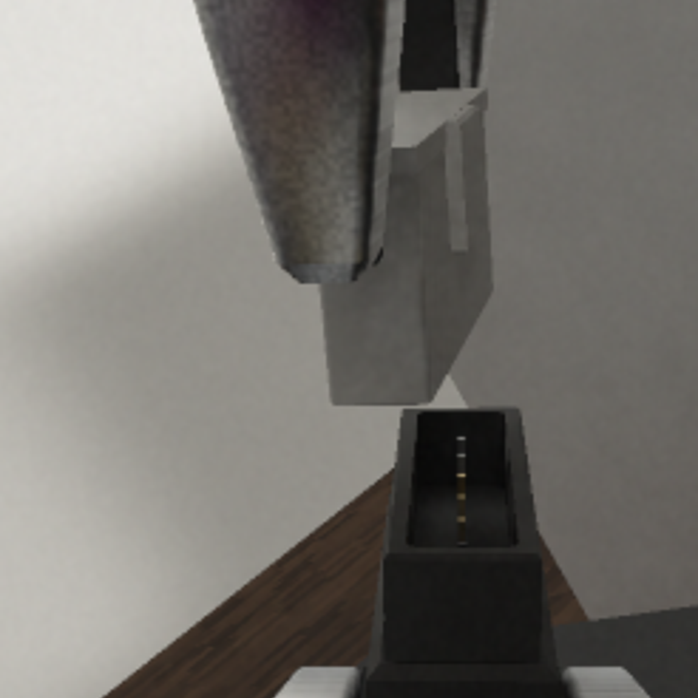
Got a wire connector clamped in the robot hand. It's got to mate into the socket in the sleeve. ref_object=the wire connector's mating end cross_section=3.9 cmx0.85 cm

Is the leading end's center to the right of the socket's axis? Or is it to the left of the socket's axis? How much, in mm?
4 mm left
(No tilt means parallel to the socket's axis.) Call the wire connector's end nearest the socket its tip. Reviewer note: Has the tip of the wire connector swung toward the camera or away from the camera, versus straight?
The tip has swung 2° away from the camera.
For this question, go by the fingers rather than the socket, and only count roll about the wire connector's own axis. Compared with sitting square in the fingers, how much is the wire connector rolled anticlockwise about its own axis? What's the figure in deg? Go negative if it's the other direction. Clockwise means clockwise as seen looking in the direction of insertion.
0
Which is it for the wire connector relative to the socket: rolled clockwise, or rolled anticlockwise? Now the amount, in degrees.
9 deg clockwise
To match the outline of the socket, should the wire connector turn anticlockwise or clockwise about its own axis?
Anticlockwise
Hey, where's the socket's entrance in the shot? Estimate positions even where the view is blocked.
x=461, y=470
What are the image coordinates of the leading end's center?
x=421, y=342
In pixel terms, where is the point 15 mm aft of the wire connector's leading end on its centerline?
x=409, y=178
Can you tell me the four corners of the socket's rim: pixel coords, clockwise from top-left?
x=417, y=411, x=504, y=411, x=519, y=547, x=405, y=547
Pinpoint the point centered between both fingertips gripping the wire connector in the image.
x=396, y=212
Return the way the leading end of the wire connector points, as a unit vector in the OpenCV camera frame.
[0.07, 0.94, 0.34]
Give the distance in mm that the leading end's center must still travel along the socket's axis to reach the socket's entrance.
11 mm
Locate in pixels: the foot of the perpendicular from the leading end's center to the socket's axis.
x=461, y=350
